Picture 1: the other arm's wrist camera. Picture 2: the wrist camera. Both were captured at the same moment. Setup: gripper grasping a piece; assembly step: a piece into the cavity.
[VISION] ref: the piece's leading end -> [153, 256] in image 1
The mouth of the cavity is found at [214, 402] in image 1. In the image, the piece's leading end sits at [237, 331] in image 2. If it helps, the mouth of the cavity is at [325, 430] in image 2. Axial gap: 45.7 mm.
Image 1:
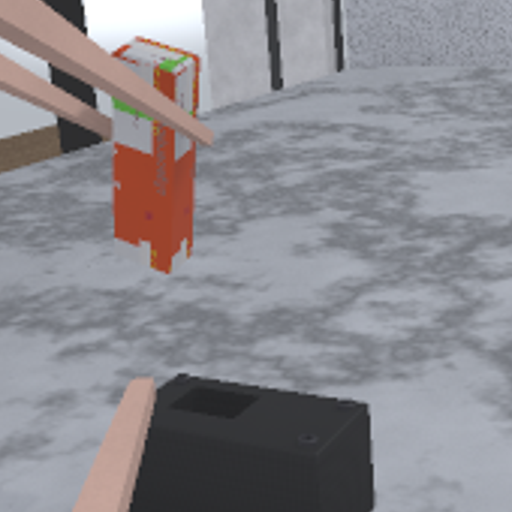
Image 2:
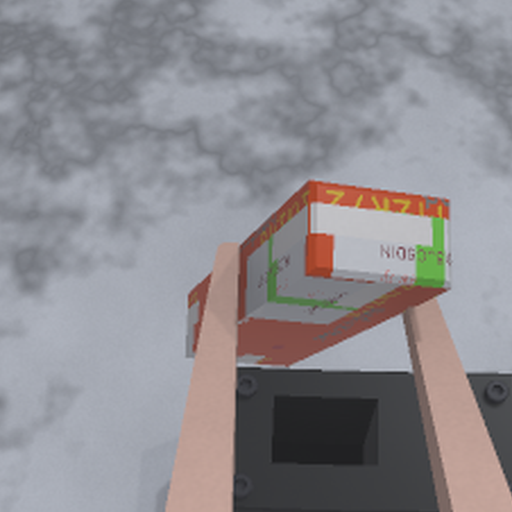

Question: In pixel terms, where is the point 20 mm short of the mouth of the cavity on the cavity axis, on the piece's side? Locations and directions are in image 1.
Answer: [207, 343]
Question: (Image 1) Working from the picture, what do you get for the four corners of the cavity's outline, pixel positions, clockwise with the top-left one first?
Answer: [166, 407], [196, 386], [261, 396], [233, 419]
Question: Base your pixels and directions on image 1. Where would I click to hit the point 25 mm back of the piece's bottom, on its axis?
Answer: [154, 189]
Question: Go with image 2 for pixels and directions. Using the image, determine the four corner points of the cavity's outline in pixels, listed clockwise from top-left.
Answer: [274, 395], [378, 398], [378, 466], [271, 462]
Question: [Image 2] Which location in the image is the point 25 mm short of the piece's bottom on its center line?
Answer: [277, 305]
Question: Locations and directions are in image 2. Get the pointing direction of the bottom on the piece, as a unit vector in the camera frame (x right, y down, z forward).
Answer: [-0.29, 0.36, 0.89]
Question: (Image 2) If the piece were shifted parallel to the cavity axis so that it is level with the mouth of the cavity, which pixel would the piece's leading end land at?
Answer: [240, 410]
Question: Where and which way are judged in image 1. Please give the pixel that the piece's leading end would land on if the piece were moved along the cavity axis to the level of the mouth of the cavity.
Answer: [169, 388]
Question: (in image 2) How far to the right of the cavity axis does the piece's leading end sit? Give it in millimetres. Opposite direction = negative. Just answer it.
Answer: -20
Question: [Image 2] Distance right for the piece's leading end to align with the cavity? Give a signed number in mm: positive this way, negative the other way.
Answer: 20
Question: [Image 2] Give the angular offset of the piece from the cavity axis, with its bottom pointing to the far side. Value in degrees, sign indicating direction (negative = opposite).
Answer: 12
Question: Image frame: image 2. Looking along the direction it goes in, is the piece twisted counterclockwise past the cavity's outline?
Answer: Yes.
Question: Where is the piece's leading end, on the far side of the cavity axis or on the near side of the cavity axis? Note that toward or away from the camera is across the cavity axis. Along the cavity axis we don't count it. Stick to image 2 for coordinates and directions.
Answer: far side
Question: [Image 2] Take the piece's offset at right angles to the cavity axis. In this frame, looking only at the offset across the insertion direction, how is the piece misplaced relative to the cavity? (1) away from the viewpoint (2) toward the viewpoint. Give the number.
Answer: 1
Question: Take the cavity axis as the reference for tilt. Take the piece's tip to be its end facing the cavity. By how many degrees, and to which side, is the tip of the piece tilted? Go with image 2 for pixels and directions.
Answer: 18° to the left
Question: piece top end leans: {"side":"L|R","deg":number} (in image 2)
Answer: {"side":"R","deg":18}
